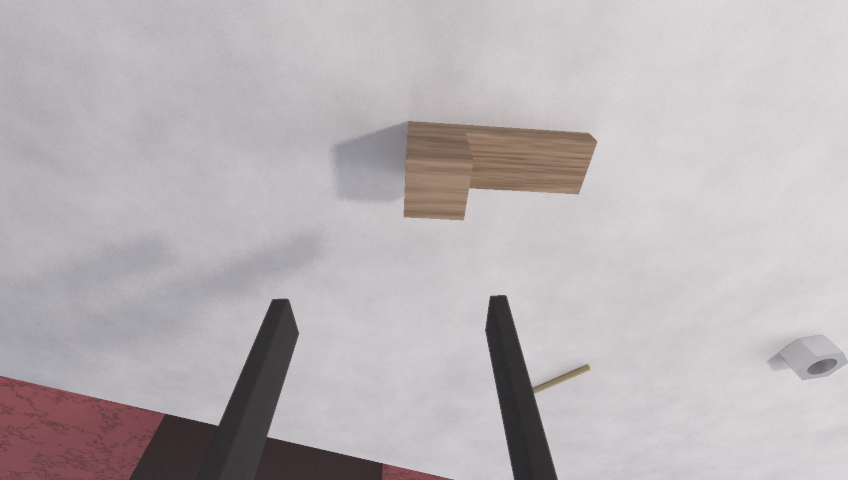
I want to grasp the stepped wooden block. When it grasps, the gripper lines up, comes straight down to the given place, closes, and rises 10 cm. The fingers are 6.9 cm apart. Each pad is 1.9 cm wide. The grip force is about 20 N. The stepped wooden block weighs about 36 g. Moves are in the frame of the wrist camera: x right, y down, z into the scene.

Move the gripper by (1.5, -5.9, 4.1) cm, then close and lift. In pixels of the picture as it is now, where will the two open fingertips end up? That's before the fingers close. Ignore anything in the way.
(357, 173) and (504, 171)

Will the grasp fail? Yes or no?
No

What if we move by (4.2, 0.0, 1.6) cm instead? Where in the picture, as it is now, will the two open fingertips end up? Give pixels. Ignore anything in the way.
(413, 308) and (584, 305)

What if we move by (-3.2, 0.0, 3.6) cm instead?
(251, 300) and (403, 297)
